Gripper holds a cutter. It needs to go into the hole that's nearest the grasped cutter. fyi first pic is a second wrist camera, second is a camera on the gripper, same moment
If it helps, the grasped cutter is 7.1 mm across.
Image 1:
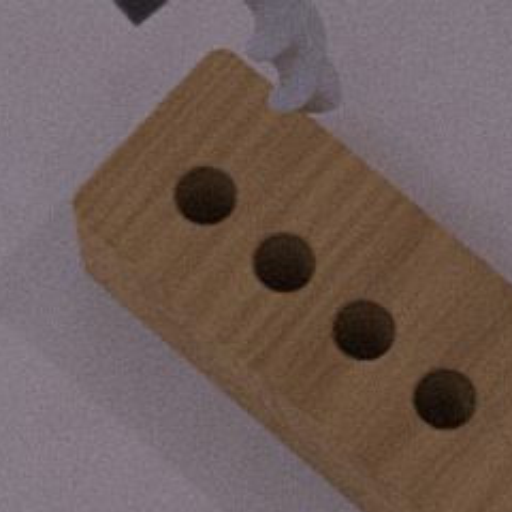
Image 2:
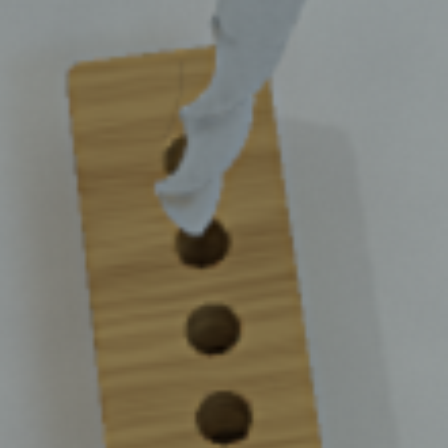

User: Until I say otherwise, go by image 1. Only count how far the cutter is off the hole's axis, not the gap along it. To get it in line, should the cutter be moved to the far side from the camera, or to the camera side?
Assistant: To the camera side, 2 mm.

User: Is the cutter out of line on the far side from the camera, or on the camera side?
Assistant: On the far side from the camera, 2 mm.

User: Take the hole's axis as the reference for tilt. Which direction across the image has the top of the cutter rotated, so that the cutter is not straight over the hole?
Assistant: Left

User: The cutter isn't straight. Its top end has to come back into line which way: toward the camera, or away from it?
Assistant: away

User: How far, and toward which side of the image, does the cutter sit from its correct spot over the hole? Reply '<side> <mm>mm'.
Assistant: left 1mm

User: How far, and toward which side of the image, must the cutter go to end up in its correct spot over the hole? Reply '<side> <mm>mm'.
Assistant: right 1mm
